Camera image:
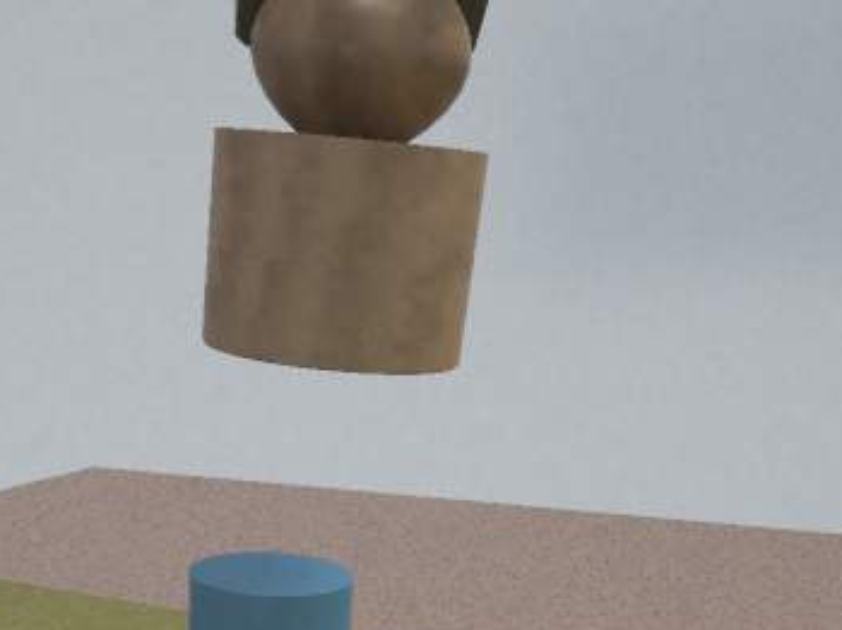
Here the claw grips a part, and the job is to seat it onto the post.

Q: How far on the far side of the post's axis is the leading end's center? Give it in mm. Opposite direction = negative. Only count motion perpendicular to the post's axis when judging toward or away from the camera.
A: +2

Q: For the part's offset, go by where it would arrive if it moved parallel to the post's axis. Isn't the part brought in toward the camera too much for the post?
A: No

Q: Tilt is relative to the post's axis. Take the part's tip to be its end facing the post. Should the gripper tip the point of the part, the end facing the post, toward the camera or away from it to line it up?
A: Toward the camera

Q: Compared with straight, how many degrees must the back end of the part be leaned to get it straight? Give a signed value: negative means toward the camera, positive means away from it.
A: +2°

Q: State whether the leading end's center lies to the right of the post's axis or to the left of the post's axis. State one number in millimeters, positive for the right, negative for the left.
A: +5

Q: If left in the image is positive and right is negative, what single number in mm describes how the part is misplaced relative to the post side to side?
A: -5 mm

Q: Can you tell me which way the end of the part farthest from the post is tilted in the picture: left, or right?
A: Right
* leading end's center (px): [330, 352]
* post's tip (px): [271, 572]
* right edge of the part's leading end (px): [458, 364]
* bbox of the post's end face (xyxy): [189, 551, 353, 596]
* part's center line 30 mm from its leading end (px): [360, 53]
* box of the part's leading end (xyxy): [202, 332, 458, 375]
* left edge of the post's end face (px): [189, 568]
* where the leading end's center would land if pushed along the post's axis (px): [317, 569]
